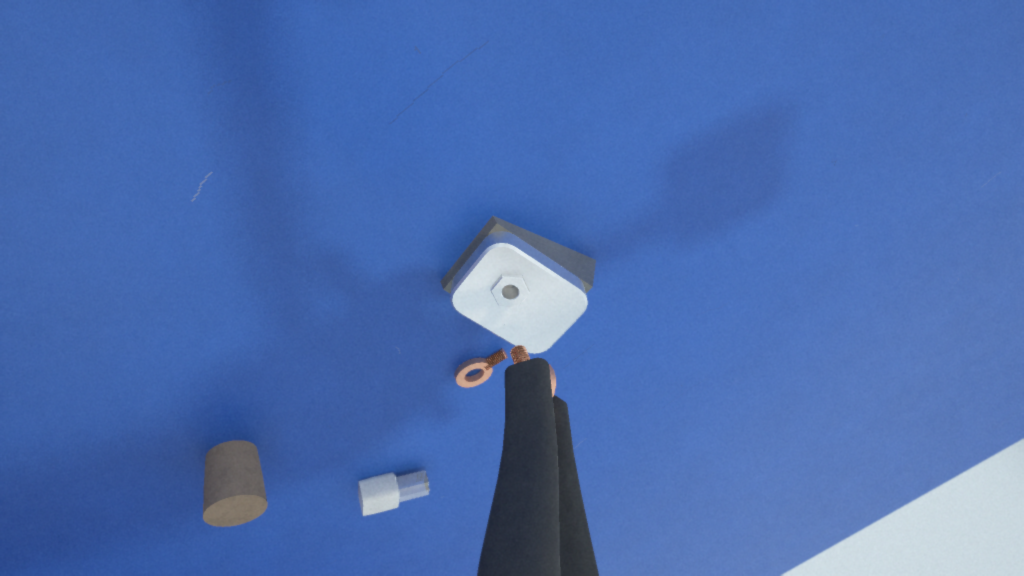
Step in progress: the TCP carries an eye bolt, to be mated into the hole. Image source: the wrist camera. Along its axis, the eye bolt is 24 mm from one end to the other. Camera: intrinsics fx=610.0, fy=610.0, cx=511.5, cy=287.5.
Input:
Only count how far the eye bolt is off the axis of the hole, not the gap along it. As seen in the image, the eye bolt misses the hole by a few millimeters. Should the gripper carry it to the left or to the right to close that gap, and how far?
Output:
To the left, 2 mm
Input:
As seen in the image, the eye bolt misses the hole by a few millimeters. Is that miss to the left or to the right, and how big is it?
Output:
To the right, 2 mm
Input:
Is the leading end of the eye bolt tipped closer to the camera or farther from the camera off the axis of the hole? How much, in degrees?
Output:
closer, 5°
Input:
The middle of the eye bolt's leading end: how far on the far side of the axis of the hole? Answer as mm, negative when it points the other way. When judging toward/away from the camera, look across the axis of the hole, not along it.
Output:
3
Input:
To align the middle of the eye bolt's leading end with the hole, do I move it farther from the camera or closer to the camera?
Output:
closer
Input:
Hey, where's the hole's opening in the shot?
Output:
(510, 292)
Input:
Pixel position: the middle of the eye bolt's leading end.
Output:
(518, 350)
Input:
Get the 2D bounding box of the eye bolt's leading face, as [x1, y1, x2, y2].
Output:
[510, 344, 526, 357]
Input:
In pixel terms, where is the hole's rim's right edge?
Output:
(518, 292)
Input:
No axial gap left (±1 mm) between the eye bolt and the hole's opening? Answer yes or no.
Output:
no
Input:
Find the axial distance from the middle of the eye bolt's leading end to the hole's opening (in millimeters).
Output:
28 mm
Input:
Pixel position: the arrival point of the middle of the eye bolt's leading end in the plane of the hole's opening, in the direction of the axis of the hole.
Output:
(515, 300)
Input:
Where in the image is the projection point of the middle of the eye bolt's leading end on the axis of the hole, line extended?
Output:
(512, 342)
